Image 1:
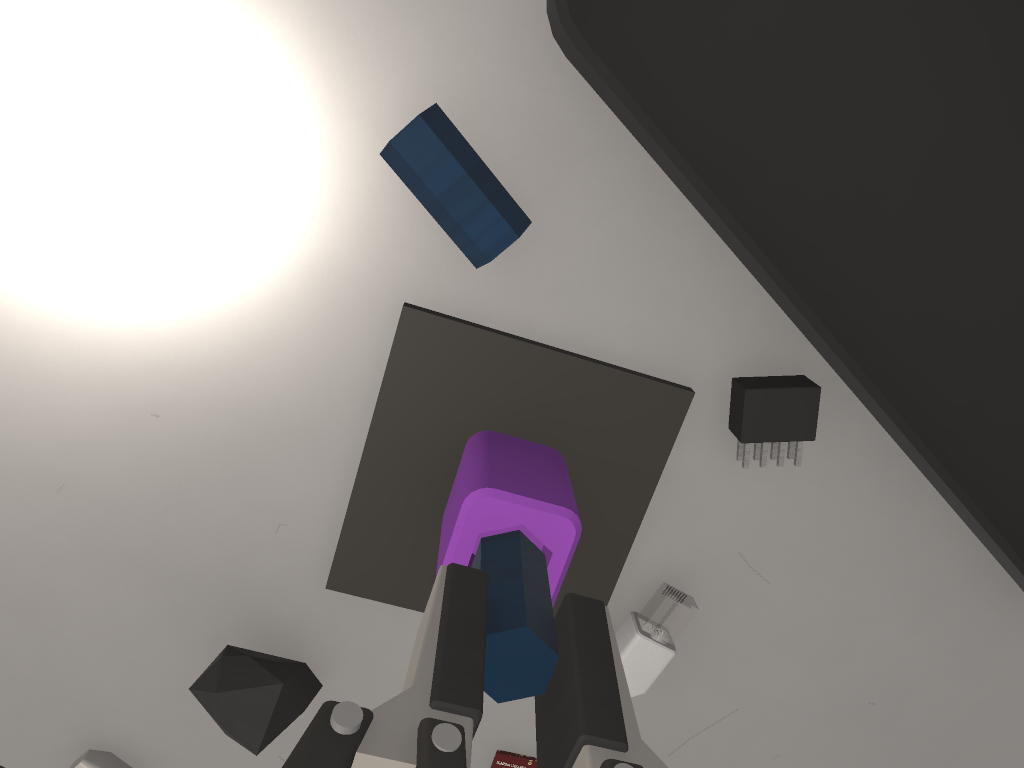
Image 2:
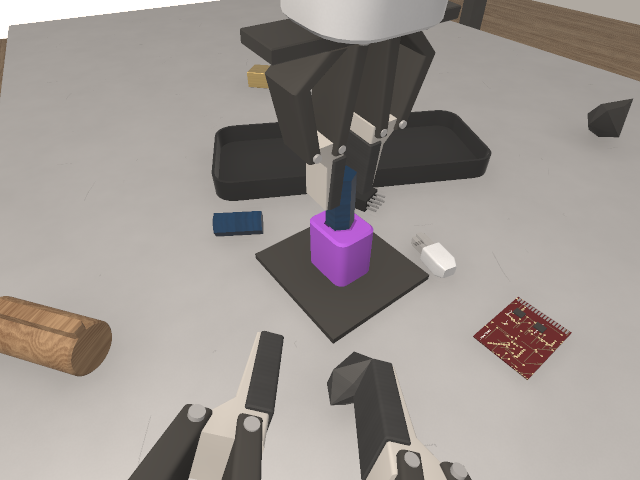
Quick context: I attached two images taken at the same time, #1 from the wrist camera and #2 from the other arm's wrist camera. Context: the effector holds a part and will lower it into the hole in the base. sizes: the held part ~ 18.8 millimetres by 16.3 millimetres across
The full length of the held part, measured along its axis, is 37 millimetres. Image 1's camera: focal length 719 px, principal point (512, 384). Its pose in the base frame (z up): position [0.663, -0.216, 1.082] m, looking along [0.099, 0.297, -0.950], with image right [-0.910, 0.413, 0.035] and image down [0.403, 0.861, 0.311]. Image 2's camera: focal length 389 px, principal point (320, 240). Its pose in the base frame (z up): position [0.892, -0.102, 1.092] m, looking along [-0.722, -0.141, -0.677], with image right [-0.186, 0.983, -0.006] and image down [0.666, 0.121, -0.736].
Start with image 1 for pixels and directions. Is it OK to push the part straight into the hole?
Yes. It's lined up and straight, so guide it straight in.
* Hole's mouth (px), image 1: (509, 562)
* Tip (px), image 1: (507, 562)
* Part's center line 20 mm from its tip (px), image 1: (509, 612)
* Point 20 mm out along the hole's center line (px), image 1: (512, 612)
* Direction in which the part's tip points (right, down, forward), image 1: [-0.03, -0.31, 0.95]
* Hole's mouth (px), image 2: (340, 221)
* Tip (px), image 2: (339, 222)
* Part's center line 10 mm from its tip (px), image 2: (340, 209)
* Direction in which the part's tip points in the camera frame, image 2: [0.01, 0.74, 0.68]
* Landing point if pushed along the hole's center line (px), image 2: (339, 222)
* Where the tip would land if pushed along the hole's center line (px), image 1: (507, 562)
